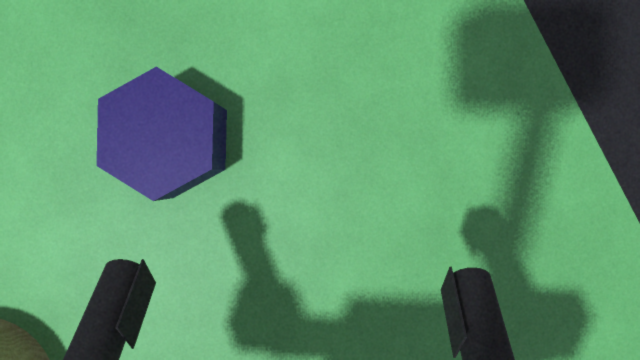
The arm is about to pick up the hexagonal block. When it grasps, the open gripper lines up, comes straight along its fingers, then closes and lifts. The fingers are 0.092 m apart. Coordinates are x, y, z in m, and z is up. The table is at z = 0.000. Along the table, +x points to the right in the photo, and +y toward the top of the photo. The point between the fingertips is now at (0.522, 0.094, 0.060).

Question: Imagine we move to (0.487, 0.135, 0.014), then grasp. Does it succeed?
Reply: No

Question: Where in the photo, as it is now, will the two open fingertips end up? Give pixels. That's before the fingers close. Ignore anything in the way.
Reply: (113, 149) and (331, 153)

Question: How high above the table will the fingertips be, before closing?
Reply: 0.014 m

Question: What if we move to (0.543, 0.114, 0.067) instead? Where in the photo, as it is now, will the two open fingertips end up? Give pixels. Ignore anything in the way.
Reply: (211, 209) and (527, 216)

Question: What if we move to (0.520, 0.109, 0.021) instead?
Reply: (187, 212) and (414, 217)

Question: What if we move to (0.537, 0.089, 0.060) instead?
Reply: (200, 289) and (496, 297)

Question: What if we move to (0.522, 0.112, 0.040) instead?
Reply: (173, 210) and (429, 216)

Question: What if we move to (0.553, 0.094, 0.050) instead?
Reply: (255, 265) and (533, 271)
